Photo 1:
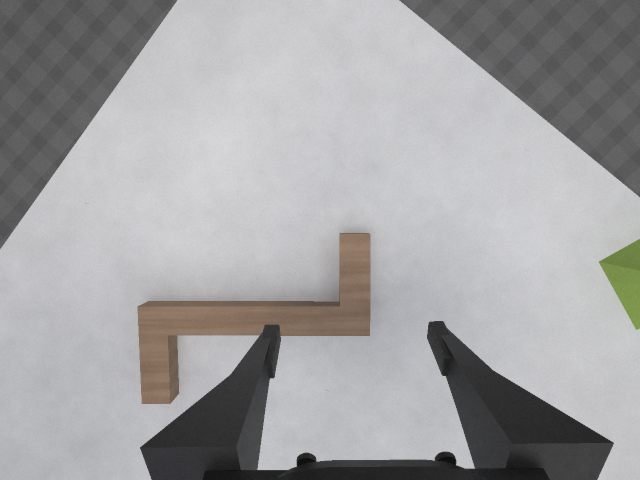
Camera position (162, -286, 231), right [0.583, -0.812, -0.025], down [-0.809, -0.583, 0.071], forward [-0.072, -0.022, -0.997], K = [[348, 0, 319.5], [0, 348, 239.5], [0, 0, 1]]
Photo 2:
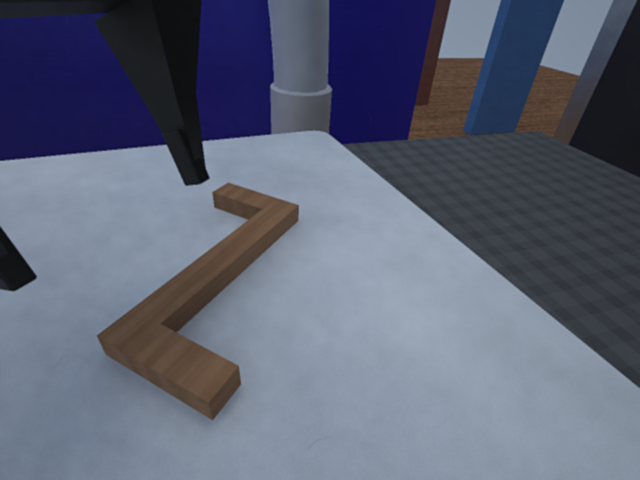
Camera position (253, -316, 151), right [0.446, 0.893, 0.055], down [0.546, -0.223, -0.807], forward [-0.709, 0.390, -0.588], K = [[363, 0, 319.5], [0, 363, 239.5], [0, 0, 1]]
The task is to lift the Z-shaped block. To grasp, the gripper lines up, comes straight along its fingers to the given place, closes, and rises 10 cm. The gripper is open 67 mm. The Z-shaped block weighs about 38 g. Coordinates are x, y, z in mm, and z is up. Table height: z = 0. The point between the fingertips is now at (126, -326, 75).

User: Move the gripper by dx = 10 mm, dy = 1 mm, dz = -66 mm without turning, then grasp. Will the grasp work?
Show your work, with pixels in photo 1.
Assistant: Open fingertips: (302, 285) and (406, 283)
Their height above the table: 9 mm
Way in: clear.
The fingers overlap it by 6 mm from their tips.
Width at the pads: 18 mm
Once gripped, the pads press on it head-on.
Weight: about 38 g
Center of mass: (255, 317)
The pads can hold that.
Answer: Yes

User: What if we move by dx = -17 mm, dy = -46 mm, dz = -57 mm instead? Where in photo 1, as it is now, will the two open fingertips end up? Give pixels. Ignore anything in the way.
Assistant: (337, 365) and (445, 363)

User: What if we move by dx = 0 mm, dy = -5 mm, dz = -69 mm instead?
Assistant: (300, 301) and (403, 299)

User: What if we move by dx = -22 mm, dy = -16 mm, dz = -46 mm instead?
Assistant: (291, 350) and (404, 348)

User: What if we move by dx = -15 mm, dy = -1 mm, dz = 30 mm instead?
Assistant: (248, 391) and (428, 389)
